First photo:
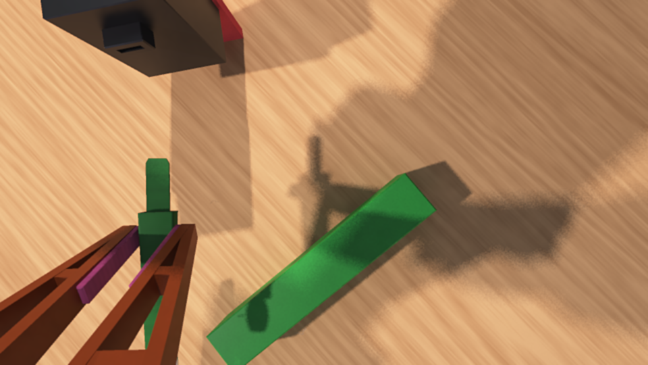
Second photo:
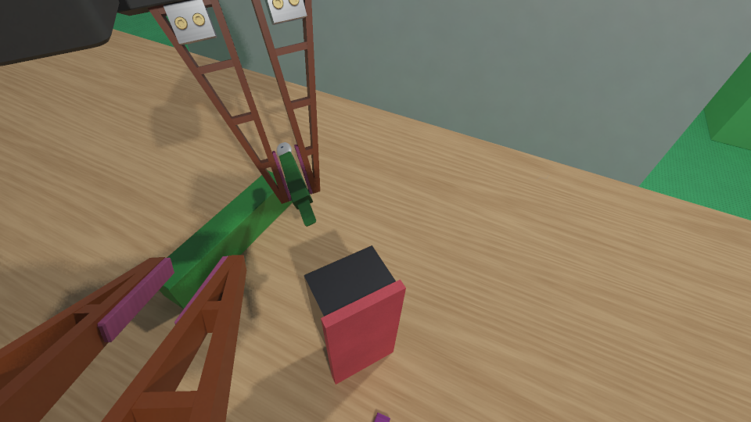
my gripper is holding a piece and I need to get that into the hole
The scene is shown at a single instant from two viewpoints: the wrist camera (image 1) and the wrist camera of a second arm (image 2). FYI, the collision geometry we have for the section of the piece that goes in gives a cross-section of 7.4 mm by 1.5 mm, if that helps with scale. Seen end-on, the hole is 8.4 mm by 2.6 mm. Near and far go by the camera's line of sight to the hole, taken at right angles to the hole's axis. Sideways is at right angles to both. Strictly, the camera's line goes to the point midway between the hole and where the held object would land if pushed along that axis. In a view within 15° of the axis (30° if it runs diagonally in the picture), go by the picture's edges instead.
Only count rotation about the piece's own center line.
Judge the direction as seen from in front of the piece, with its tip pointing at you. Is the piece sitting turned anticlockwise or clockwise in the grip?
Anticlockwise
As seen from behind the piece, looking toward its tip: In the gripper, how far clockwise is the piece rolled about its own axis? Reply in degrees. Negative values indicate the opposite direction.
12
